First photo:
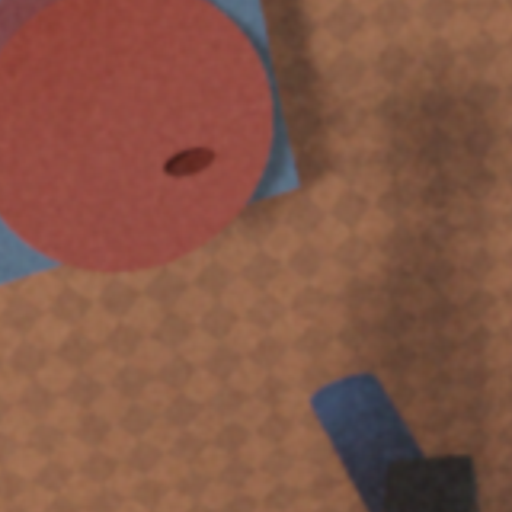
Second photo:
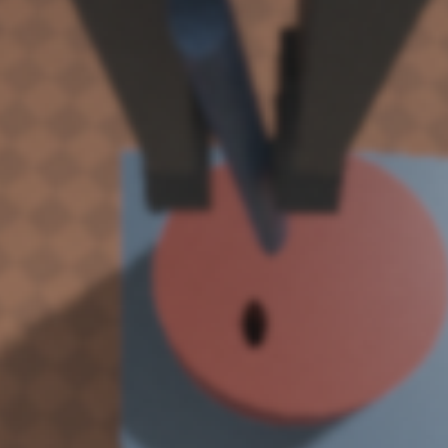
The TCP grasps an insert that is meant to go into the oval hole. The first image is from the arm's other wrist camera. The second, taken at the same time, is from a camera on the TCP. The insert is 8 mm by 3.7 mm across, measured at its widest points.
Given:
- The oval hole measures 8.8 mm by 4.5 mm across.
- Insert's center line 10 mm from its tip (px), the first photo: (377, 449)
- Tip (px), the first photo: (343, 389)

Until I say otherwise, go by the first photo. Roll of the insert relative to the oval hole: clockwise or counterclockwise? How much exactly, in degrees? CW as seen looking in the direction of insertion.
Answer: 0°
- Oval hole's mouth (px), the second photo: (254, 323)
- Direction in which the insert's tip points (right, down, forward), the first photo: [-0.41, -0.41, 0.82]
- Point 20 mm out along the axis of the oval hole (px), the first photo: (222, 212)
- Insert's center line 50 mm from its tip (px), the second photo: (202, 16)

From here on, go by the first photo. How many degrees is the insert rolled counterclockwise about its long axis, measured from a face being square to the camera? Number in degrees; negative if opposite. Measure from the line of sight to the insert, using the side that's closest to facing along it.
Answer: -13
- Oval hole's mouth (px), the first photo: (189, 162)
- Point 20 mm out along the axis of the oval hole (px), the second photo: (258, 302)
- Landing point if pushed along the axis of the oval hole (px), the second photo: (254, 324)
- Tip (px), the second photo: (271, 222)
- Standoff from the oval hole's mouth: 68.4 mm
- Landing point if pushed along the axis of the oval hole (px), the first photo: (190, 162)
